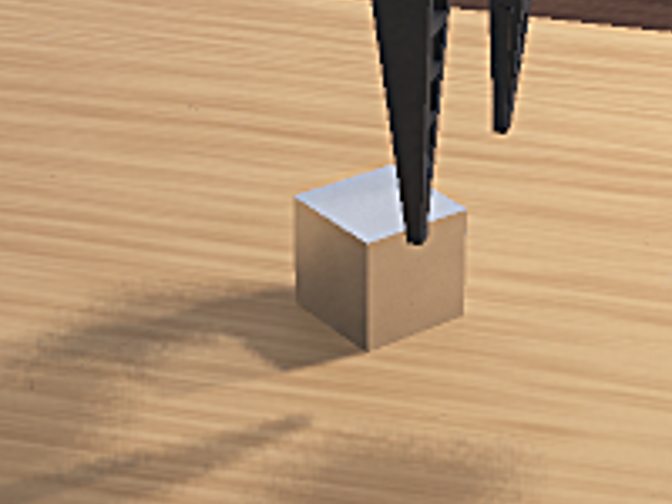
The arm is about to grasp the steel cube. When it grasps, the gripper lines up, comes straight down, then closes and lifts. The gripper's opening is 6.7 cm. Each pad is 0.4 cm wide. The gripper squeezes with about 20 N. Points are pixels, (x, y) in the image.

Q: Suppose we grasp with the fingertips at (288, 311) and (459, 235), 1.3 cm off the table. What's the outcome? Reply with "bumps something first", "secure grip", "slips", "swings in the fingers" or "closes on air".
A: secure grip
